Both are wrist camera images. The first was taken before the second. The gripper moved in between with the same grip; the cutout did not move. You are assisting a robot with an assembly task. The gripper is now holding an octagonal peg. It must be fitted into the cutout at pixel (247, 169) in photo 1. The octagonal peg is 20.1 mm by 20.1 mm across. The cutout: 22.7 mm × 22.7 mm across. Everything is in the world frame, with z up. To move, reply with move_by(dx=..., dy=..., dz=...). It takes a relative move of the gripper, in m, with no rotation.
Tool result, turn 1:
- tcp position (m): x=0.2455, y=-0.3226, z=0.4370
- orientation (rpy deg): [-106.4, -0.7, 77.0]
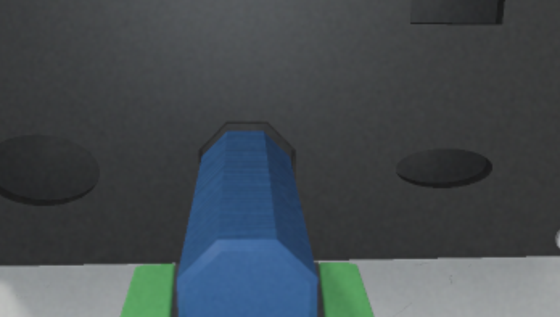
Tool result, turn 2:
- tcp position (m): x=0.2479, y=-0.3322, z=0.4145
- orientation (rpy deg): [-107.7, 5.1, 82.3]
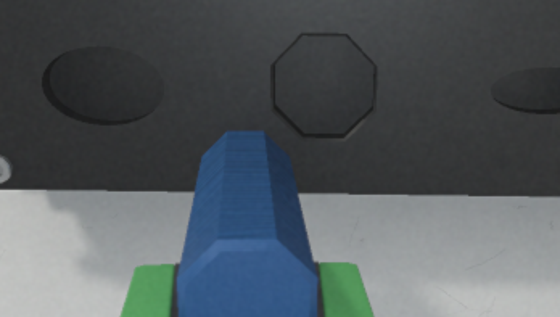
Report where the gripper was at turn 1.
x=0.2455, y=-0.3226, z=0.4370
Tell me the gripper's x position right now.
0.2479 m
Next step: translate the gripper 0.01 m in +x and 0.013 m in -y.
move_by(dx=0.0100, dy=-0.0130, dz=0.0000)
